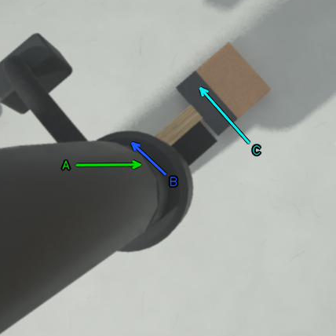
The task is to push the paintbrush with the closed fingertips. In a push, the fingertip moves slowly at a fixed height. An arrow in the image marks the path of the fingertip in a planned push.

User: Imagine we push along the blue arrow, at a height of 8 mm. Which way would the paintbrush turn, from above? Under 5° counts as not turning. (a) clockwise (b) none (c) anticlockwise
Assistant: a
